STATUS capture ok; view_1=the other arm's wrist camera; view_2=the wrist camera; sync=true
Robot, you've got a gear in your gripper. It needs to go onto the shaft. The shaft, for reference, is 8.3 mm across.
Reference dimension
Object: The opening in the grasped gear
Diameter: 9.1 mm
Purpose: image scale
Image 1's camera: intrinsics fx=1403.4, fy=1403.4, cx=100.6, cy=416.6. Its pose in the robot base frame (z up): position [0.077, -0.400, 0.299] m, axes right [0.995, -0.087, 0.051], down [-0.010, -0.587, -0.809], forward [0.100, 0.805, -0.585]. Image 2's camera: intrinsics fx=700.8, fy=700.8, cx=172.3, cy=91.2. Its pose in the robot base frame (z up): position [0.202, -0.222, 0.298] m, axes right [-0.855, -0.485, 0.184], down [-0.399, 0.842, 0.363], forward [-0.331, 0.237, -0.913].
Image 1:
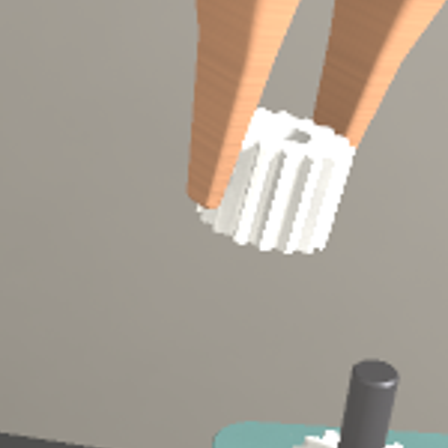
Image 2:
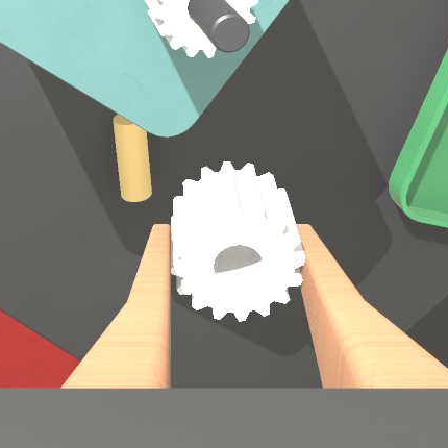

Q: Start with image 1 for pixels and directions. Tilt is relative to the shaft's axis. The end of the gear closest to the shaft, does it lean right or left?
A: It leans left.

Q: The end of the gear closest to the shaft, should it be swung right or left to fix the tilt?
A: It should be swung right.

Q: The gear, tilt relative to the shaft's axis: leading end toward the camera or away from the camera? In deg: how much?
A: toward, 7 degrees

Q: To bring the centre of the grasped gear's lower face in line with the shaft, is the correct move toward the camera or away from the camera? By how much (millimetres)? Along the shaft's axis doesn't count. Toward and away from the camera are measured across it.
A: toward, 25.9 mm

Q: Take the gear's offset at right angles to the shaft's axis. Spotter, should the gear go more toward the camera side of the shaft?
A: Yes
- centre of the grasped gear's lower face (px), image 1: [261, 224]
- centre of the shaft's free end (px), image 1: [376, 371]
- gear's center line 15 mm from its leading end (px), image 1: [283, 148]
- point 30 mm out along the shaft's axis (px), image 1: [406, 216]
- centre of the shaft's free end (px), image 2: [230, 34]
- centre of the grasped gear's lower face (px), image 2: [230, 214]
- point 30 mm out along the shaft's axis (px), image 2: [278, 86]
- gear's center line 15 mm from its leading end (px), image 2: [236, 256]
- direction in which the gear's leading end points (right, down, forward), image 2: [0.00, -0.36, 0.93]
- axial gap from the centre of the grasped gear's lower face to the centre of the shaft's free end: 11.4 mm
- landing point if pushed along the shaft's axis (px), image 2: [217, 188]
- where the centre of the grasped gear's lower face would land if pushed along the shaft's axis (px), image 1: [254, 277]
